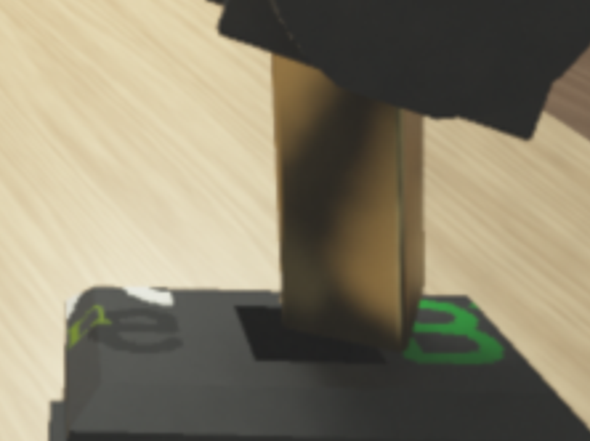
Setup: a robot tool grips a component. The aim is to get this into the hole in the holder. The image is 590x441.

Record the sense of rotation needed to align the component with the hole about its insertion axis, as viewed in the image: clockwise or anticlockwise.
anticlockwise

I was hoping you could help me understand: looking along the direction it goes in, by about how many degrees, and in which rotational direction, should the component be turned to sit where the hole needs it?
27° counterclockwise

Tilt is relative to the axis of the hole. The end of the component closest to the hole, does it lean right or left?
It leans right.

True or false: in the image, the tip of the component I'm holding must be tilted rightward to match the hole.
False

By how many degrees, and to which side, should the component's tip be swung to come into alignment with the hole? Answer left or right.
3 degrees, left

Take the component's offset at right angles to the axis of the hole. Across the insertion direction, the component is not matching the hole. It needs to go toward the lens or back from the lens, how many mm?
Toward the lens, 1.0 mm.

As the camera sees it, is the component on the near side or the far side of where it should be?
the far side

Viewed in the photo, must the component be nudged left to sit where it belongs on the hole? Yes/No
Yes

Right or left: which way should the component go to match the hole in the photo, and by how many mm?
Left, 3.8 mm

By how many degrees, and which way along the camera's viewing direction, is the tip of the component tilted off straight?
13° away from the camera
